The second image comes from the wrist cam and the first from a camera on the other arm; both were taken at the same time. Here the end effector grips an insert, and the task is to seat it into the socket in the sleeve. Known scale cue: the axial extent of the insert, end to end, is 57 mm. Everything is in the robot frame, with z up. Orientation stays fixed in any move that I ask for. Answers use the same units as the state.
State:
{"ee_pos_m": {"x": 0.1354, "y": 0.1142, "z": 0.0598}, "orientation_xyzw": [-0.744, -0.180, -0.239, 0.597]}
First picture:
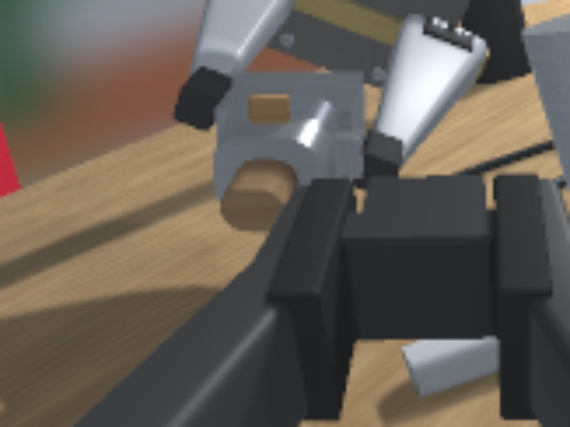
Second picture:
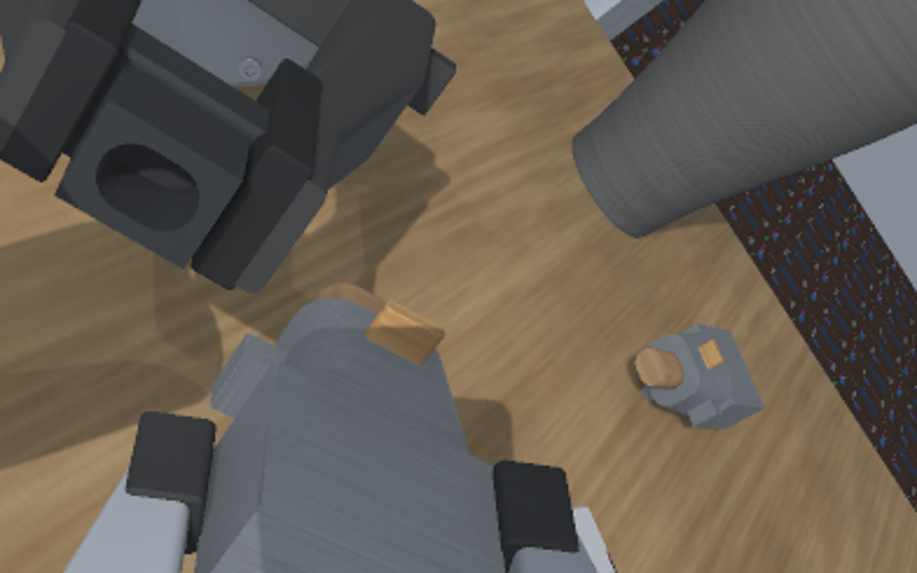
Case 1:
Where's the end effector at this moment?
{"x": 0.1354, "y": 0.1142, "z": 0.0598}
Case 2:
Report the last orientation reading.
[-0.744, -0.180, -0.239, 0.597]
